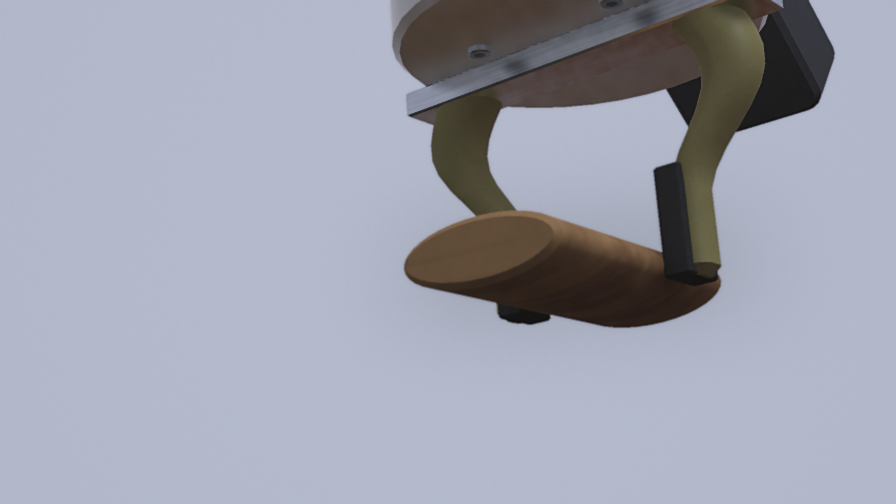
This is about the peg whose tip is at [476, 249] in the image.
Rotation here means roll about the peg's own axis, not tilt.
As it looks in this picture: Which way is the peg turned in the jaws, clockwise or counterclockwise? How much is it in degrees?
1 degree clockwise
